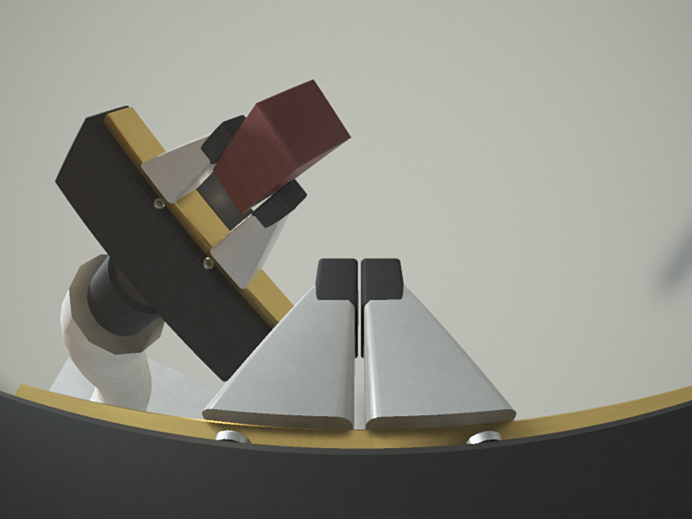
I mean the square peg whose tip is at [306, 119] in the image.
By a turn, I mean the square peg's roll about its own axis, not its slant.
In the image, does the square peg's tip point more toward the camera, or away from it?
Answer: toward

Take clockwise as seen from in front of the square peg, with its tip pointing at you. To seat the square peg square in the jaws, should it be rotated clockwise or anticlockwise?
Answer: anticlockwise

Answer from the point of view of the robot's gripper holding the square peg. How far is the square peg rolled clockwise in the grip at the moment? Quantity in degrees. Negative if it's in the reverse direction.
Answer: -7

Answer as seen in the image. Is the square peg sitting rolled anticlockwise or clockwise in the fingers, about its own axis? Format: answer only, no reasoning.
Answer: clockwise

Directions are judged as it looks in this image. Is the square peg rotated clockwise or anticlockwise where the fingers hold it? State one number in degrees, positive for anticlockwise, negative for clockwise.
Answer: -7
